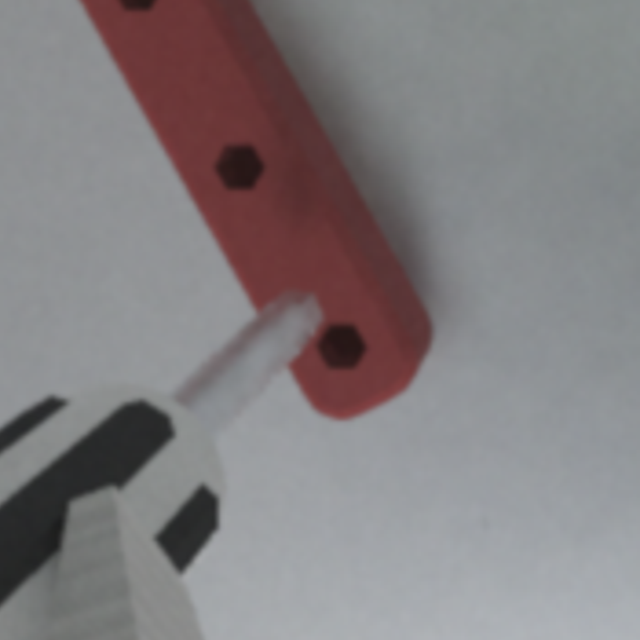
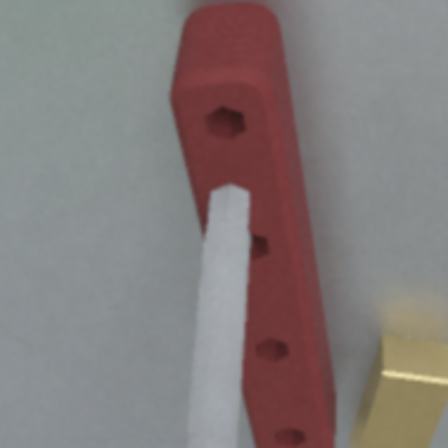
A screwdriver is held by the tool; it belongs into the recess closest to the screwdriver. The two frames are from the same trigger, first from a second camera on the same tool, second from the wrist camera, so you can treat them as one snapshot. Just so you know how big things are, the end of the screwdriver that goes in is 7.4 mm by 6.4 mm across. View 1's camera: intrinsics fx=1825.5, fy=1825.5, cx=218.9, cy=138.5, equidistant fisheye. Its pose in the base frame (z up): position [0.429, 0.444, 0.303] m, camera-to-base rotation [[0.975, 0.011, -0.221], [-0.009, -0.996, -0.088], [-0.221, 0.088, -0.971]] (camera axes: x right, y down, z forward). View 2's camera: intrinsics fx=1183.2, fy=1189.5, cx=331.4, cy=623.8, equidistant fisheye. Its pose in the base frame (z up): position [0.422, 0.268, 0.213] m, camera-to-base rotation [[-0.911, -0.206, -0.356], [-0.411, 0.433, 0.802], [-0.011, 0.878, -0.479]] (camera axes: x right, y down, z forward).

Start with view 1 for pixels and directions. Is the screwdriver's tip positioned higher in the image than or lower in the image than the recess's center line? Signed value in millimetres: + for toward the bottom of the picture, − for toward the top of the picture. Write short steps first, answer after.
Tip at [298, 313], recess at [341, 346]
Gap along the axis ≈ 11.0 mm
Pushed straight in, it lands at [311, 299]
Its miss has a component of 45.7 px toward the top of the picture
Scale that way ≈ 6.8 px/mm
Offset = 45.7 / 6.8 = 6.7 mm
So: -6.7

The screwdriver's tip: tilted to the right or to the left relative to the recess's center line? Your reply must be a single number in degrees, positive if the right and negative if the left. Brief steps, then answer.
Tip at [298, 313]
50 mm back along its center line: [213, 396]
If it were straight, that would be at [217, 394]
The difference has a component of 4.1 px to the left
At about 8.72 px/mm, that's 4.1 / 8.72 = 0.5 mm
Its tail end leans asin(0.5 / 50) = 1° that way, so its tip points to the right
So: 1

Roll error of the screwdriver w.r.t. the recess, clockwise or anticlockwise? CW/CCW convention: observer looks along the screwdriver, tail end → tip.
Clockwise

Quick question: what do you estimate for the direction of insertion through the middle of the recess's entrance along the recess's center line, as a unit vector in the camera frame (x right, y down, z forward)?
[0.22, -0.09, 0.97]

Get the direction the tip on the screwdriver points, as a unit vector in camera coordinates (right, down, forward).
[0.23, -0.09, 0.97]

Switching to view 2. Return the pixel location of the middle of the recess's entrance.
[225, 123]

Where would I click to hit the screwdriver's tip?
[230, 198]

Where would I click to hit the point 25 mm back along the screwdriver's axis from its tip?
[222, 302]

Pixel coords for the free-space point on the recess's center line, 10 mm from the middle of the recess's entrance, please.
[221, 159]

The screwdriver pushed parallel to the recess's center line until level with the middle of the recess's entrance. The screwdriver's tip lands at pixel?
[235, 158]
